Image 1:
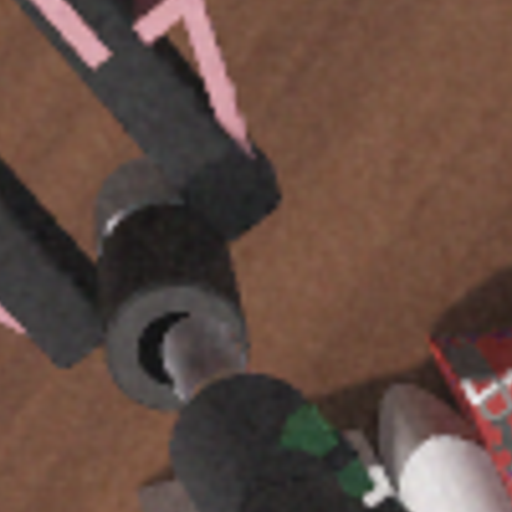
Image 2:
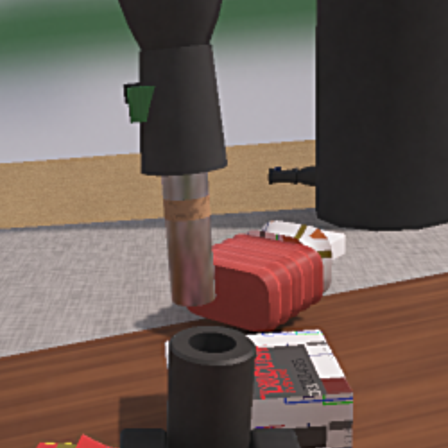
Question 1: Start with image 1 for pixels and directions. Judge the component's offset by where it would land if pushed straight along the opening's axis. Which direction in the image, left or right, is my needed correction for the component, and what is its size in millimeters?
Left, 1.4 mm

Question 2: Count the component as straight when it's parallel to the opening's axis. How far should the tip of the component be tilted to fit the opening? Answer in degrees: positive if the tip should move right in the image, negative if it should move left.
+7°

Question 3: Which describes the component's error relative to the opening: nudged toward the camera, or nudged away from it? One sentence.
It's nudged toward the camera.

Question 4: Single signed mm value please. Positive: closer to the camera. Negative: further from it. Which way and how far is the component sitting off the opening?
2.7

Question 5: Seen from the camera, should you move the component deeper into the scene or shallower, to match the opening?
Deeper
